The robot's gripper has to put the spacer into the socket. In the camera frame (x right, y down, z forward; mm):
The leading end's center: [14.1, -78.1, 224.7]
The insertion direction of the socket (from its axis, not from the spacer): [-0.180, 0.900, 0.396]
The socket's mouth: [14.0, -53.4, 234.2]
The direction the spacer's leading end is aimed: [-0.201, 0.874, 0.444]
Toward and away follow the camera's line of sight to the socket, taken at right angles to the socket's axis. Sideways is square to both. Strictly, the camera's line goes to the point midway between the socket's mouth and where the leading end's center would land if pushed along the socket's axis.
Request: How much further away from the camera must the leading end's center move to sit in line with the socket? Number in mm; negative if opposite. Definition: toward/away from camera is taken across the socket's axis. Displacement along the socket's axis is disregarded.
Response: -0.9

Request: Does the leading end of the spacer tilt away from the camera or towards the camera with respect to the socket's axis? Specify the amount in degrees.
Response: 3° away

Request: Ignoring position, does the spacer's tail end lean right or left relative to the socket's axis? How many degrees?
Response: 1° right

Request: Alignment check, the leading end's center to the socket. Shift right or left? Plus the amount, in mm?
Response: 4.8 mm right
